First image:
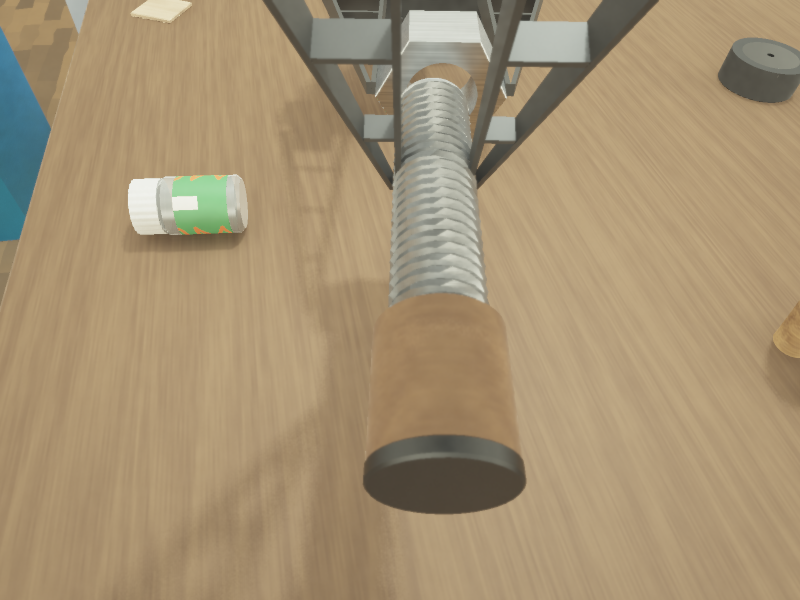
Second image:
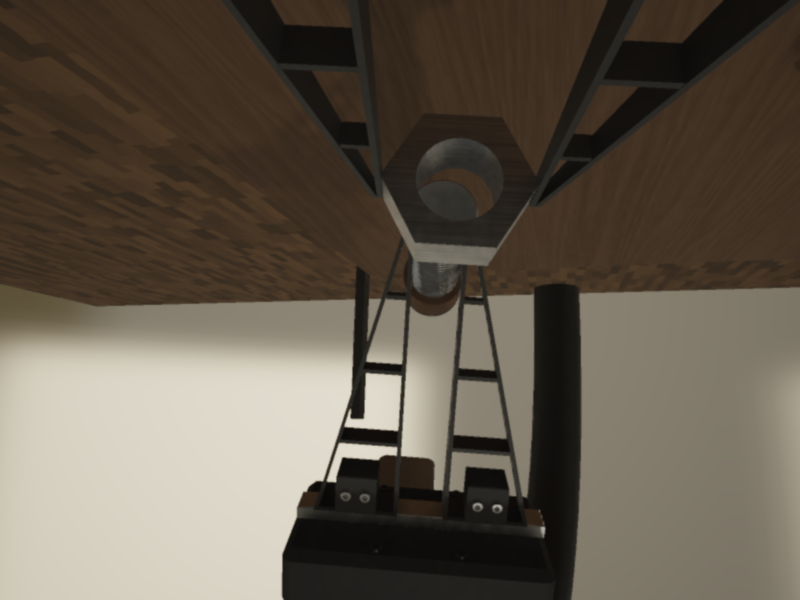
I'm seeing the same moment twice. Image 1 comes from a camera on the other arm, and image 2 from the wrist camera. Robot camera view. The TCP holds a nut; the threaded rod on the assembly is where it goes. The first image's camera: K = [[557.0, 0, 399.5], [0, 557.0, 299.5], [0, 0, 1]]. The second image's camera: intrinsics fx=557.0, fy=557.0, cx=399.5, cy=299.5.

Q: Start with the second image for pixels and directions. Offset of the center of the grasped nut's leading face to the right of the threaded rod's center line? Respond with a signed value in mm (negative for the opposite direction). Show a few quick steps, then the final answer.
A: Leading end at [454, 204], threaded rod at [443, 212]
Gap along the axis ≈ 7.3 mm
Pushed straight on, it lands at [452, 212]
Its miss has a component of 9.7 px right
Scale that way ≈ 3.06 px/mm
Offset = 9.7 / 3.06 = 3.2 mm
Final answer: 3.2
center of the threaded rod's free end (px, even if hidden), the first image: [431, 109]
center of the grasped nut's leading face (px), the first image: [440, 97]
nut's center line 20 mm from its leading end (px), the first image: [439, 66]
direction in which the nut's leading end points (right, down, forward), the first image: [-0.02, 0.78, -0.63]
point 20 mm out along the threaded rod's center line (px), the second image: [446, 188]
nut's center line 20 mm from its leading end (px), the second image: [459, 179]
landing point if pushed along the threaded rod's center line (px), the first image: [441, 109]
